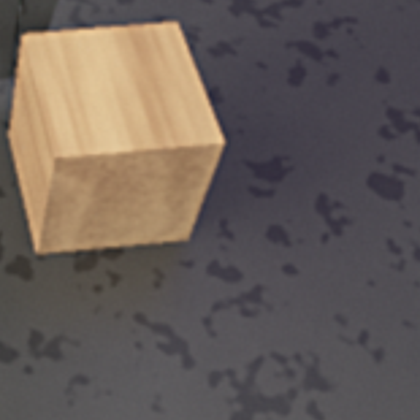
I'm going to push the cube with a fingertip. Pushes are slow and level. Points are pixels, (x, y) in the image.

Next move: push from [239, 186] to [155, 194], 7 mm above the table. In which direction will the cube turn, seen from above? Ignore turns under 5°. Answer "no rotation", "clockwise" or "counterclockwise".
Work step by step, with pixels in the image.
In the image, it goes mostly left.
The center of mass is at [106, 138]. Projected to the push's height, it's at [98, 172].
The push's line passes below the center of mass.
Pushing left, below the center of mass, turns it clockwise.
Answer: clockwise
